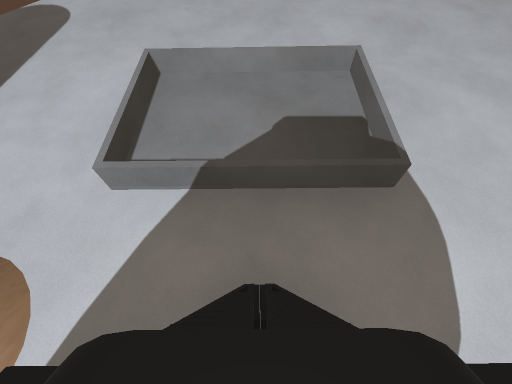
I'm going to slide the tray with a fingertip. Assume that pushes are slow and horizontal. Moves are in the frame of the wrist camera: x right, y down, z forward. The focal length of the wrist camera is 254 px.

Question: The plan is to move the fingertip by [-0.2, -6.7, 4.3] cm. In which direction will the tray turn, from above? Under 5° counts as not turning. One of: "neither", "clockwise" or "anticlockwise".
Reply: neither
